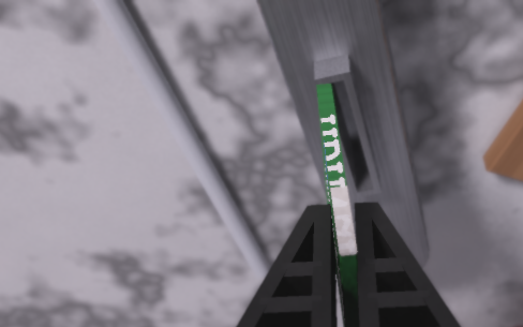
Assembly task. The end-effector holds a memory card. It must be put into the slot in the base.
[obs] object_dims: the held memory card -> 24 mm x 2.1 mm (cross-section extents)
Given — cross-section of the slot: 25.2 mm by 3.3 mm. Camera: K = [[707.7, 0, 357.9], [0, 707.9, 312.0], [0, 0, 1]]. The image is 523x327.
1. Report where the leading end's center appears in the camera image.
(328, 148)

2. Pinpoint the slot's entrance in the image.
(351, 141)

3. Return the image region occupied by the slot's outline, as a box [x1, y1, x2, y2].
[324, 80, 373, 192]

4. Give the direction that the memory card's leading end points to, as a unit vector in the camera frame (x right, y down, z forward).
[-0.12, -0.81, 0.58]

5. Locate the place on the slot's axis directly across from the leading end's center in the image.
(355, 191)

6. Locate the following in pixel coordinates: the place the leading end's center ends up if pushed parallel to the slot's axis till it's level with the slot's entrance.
(325, 97)

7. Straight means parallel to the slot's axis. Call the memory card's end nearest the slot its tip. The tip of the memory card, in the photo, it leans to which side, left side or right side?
left

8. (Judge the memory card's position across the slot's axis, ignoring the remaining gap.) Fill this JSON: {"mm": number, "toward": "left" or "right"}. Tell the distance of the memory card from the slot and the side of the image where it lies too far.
{"mm": 4, "toward": "left"}

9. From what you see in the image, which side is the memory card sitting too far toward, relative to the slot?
The left

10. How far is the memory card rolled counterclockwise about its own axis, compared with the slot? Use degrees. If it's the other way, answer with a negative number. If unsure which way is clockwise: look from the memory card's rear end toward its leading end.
-11

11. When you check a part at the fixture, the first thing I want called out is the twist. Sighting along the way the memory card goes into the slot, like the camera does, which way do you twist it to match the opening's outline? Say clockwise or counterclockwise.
counterclockwise

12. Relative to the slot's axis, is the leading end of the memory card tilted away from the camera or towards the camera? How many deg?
1° towards

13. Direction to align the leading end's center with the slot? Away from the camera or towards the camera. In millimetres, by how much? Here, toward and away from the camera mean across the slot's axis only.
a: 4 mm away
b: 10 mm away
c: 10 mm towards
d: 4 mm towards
b
